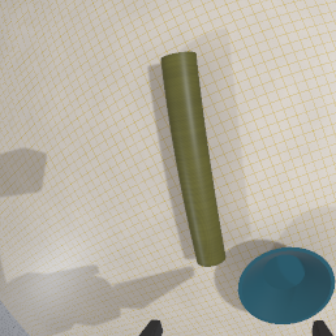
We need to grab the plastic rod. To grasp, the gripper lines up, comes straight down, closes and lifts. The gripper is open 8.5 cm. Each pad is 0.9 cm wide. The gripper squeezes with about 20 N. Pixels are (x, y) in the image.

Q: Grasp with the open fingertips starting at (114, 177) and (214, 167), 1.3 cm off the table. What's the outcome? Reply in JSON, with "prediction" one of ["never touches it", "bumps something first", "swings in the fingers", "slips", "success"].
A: {"prediction": "success"}
